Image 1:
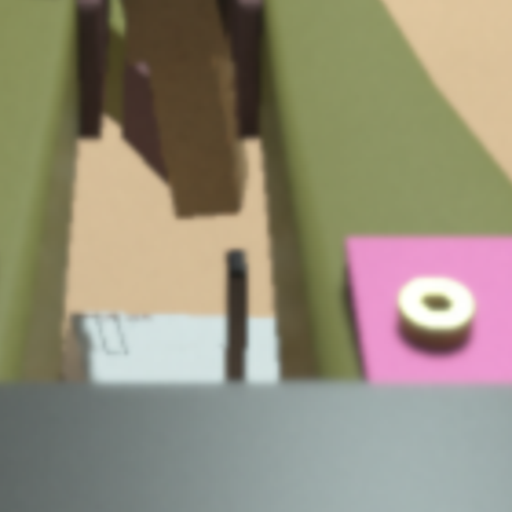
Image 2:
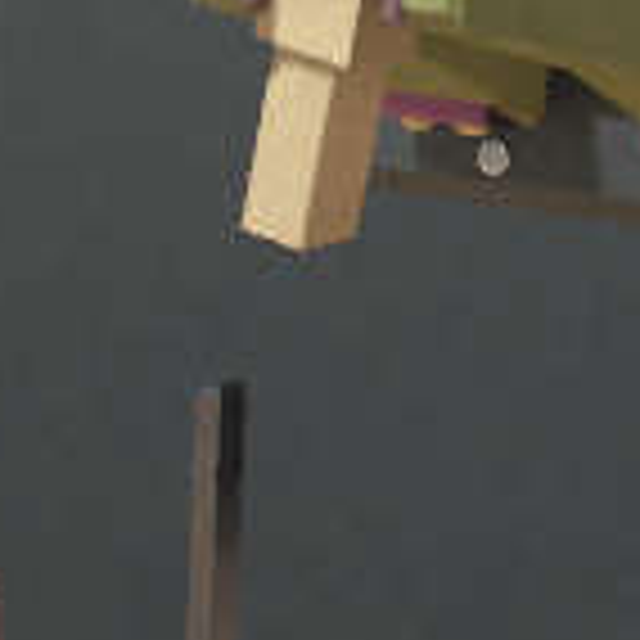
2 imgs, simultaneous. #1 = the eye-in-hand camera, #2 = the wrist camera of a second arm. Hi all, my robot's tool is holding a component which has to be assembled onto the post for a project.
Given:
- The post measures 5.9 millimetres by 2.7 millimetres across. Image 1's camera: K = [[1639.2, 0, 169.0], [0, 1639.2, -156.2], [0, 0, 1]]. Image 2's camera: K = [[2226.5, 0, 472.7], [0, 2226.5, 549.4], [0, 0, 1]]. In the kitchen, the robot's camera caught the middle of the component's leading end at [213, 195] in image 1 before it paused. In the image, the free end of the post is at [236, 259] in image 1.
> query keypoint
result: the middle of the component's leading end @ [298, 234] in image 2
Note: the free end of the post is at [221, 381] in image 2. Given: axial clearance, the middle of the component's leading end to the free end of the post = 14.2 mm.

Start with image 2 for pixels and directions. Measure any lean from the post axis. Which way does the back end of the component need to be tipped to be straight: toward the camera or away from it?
The back end needs to be tipped away from the camera.

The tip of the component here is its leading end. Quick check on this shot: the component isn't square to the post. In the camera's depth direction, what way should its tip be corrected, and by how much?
Toward the camera, 5.9°

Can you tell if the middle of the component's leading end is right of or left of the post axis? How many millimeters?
7.1 mm right

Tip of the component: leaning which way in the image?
Left

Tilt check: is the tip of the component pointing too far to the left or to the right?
left

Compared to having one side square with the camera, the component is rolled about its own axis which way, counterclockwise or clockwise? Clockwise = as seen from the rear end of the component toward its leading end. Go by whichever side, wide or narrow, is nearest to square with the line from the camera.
clockwise

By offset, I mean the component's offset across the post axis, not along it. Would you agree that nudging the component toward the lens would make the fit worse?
No

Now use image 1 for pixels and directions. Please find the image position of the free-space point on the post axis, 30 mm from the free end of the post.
[239, 33]

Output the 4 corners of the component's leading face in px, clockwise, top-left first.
[186, 175], [250, 169], [241, 215], [174, 221]

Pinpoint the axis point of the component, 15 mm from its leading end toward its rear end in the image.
[192, 74]

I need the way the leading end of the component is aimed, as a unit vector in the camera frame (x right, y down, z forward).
[0.17, 0.95, 0.26]

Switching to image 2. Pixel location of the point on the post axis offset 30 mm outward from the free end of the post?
[234, 83]

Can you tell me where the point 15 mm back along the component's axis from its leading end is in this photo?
[326, 92]

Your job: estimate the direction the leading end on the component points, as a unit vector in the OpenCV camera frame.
[-0.22, 0.90, 0.38]

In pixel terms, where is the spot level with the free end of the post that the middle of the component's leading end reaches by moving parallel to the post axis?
[291, 368]

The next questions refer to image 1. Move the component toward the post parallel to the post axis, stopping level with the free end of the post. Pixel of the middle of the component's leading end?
[212, 303]

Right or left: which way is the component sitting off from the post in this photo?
left

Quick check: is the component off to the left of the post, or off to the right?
It's off to the left.

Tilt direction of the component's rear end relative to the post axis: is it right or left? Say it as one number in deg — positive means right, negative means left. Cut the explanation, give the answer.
-9.6

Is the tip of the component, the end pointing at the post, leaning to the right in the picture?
Yes
